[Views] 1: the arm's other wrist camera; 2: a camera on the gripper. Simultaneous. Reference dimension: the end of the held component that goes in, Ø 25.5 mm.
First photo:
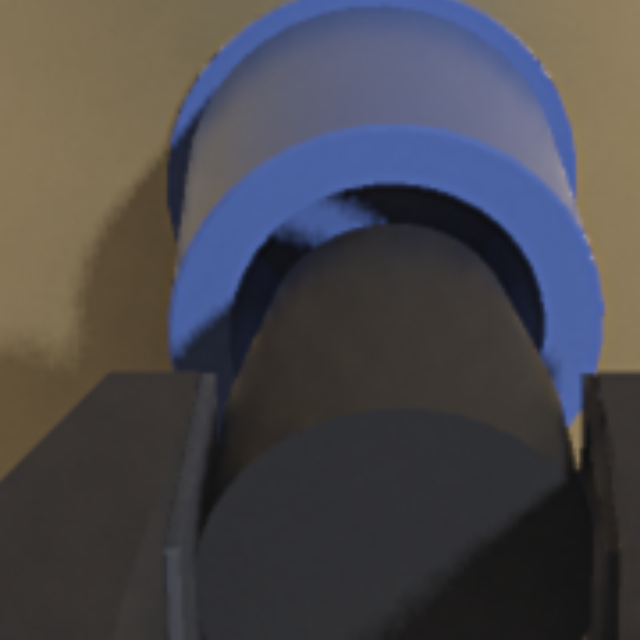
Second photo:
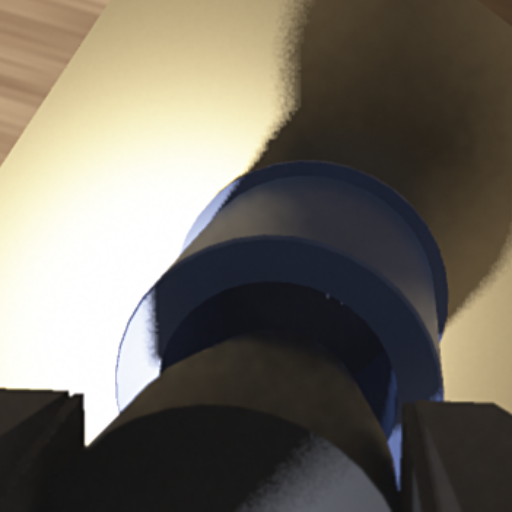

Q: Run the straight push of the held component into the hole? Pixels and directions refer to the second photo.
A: Not yet. Swing the held component's rear end 6 degrees further from the camera, pivoting on its leading end. Shift the held component 1 mm nearer to the camera. Then slide it straight in.
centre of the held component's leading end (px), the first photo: x=389, y=330
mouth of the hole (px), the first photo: x=387, y=331
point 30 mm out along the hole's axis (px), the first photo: x=408, y=542
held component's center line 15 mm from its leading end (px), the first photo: x=393, y=445
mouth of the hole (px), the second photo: x=276, y=396
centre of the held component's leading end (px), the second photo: x=272, y=420
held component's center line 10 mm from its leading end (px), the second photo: x=257, y=463
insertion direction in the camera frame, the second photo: [0.08, -0.19, 0.98]
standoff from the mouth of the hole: 3 mm
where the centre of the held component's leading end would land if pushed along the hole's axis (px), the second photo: x=275, y=408
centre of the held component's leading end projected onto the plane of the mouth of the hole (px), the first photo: x=388, y=315

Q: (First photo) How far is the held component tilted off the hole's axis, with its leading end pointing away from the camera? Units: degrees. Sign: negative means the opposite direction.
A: -6

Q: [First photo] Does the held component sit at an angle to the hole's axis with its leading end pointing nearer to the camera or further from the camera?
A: nearer
